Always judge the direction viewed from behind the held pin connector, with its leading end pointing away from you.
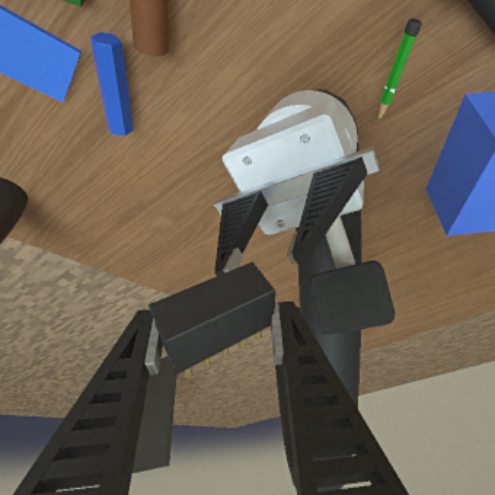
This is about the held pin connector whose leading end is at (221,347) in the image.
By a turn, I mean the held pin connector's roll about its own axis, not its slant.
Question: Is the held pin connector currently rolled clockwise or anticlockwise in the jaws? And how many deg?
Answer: anticlockwise, 27°
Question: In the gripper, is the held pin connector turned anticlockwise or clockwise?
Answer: anticlockwise
